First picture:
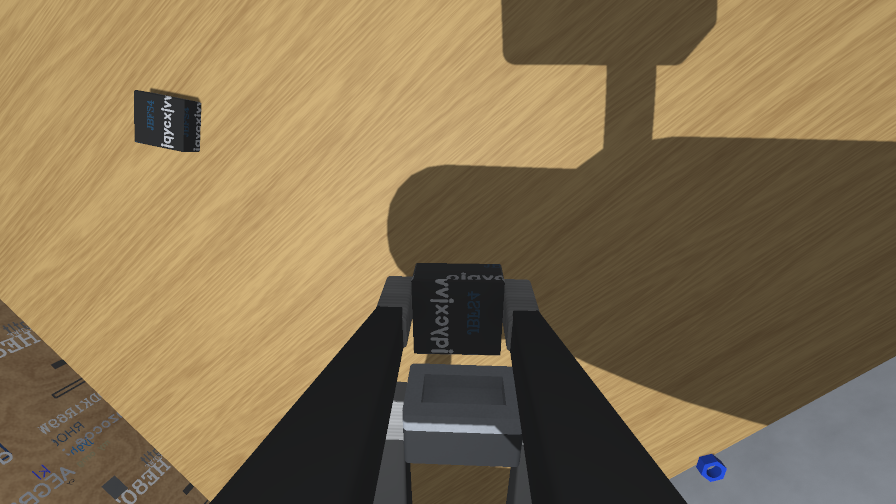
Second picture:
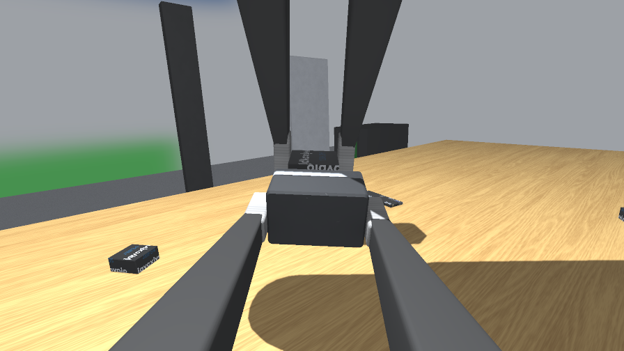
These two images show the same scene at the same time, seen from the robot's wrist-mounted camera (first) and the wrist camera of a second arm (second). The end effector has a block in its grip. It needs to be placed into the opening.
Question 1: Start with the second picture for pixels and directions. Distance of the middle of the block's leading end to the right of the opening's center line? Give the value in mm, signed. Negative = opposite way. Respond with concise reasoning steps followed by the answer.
Leading end at (313, 176), opening at (317, 194)
Gap along the axis ≈ 20.4 mm
Pushed straight in, it lands at (311, 193)
Its miss has a component of 5.5 px left
Scale that way ≈ 2.02 px/mm
Offset = 5.5 / 2.02 = 2.7 mm
Final answer: -2.7

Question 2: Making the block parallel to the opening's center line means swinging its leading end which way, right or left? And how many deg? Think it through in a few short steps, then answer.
Leading end at (313, 176)
20 mm back along its center line: (313, 163)
If it were straight, that would be at (314, 162)
The difference has a component of 0.3 px left
At about 1.6 px/mm, that's 0.3 / 1.6 = 0.2 mm
Its rear end leans asin(0.2 / 20) = 1° that way, so its leading end points right
Final answer: Left, 1°

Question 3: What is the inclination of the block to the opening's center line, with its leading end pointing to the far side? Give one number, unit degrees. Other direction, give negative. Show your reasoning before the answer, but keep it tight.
Leading end at (313, 176)
20 mm back along its center line: (313, 163)
If it were straight, that would be at (314, 162)
The difference has a component of 1.1 px to the far side
At about 1.49 px/mm, that's 1.1 / 1.49 = 0.7 mm
Its rear end leans asin(0.7 / 20) = 2° that way, so its leading end points to the near side
Final answer: -2

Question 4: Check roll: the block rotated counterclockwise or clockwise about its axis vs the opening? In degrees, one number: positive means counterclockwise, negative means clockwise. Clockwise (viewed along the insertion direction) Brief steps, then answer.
Across its leading end, its midline runs from (288, 175) to (337, 176)
Matched to the opening, that would run from (288, 175) to (337, 176)
So it's rolled about 0°
Final answer: 0
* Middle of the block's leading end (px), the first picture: (457, 344)
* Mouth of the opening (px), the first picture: (463, 388)
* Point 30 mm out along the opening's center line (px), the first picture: (465, 319)
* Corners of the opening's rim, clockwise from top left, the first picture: (424, 374), (502, 376), (506, 405), (420, 402)
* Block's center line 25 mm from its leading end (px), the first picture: (458, 278)
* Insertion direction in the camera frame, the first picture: [-0.01, 0.91, 0.41]
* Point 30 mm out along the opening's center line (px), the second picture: (318, 170)
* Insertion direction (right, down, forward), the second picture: [-0.03, 0.41, -0.91]
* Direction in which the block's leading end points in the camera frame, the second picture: [-0.02, 0.38, -0.93]
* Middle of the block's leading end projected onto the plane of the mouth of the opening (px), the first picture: (456, 390)

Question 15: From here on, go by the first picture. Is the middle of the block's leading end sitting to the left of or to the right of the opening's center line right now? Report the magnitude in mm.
Left, 2.7 mm

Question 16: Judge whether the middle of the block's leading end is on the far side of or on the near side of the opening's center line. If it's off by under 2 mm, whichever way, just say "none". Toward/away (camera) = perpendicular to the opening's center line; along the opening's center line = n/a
none
